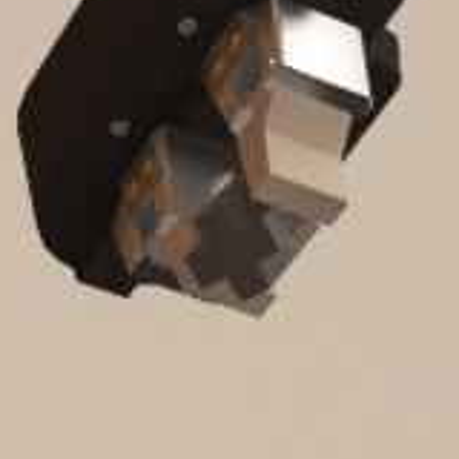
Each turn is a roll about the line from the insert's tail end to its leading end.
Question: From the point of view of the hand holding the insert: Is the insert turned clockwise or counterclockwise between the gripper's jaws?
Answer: Counterclockwise
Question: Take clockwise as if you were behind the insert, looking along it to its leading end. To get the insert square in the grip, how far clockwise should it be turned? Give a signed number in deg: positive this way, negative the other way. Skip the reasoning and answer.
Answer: 24
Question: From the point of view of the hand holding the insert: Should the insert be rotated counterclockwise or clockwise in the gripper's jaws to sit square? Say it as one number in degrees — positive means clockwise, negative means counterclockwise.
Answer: 24
